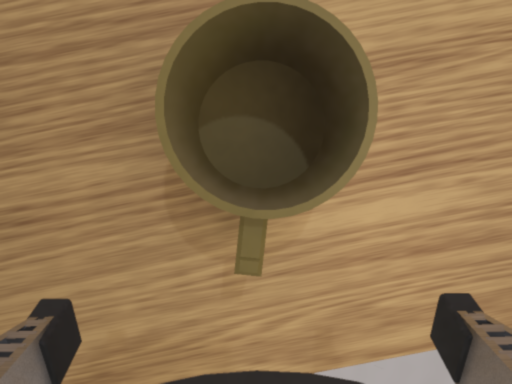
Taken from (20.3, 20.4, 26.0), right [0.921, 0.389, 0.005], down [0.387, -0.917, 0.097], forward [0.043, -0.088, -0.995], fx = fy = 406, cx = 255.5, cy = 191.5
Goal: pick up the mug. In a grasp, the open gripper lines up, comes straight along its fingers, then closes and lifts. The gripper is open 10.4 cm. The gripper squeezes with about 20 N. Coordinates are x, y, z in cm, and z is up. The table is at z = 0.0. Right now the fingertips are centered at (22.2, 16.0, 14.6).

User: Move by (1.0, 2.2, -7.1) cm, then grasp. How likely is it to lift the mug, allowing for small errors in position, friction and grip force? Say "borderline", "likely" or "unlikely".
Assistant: likely

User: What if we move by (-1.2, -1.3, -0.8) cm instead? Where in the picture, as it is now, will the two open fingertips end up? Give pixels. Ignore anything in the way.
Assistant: (39, 332) and (371, 328)
